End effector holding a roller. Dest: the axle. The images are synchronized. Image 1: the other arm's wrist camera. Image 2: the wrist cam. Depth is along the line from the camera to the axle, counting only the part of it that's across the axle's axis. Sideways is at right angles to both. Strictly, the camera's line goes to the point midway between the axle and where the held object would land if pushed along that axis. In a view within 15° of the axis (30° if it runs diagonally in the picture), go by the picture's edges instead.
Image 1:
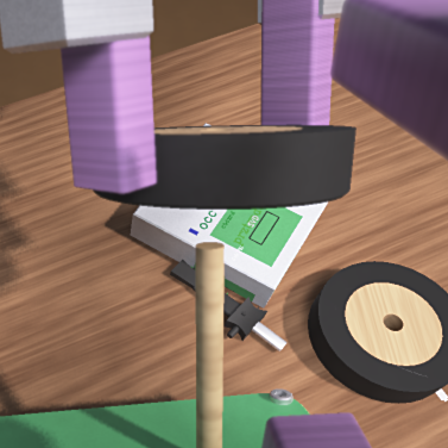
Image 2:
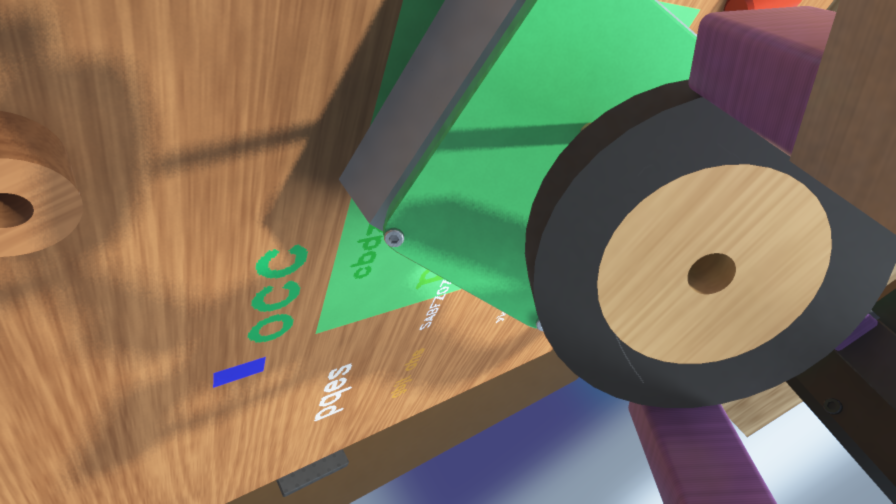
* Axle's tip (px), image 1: (209, 245)
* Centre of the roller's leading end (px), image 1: (214, 190)
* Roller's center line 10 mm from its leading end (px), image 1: (216, 144)
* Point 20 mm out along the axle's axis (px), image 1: (210, 156)
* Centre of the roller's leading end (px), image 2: (678, 238)
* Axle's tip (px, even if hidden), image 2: (659, 223)
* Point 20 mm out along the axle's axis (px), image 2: (701, 278)
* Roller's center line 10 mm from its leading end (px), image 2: (702, 264)
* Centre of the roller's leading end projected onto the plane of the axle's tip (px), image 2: (656, 209)
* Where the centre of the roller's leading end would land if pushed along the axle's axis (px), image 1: (214, 241)
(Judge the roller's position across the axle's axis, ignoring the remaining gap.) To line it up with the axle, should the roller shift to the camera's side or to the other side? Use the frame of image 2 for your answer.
the other side
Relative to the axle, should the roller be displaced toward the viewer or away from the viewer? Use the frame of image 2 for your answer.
Away from the viewer
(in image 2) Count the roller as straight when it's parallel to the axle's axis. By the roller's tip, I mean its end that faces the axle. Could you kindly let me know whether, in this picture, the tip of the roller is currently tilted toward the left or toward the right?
The tip is tilted toward the left.
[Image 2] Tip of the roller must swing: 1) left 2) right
2
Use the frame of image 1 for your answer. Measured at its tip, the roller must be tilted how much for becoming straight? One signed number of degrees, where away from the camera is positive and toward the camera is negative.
+3°
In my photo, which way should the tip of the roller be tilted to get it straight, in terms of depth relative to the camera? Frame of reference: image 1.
Away from the camera
